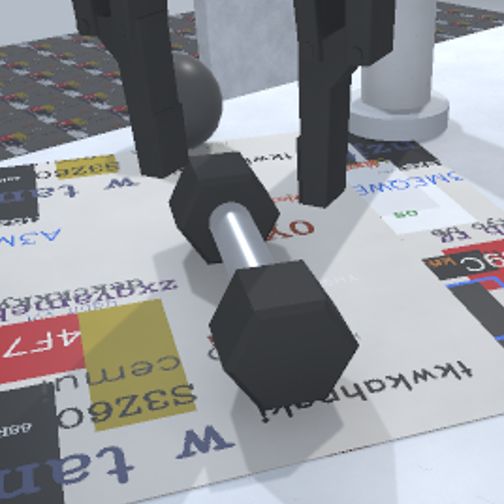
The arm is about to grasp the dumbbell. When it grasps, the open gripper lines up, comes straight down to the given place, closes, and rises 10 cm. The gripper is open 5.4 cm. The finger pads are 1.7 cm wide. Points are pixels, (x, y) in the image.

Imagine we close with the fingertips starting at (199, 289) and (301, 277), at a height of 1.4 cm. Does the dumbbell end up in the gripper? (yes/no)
yes
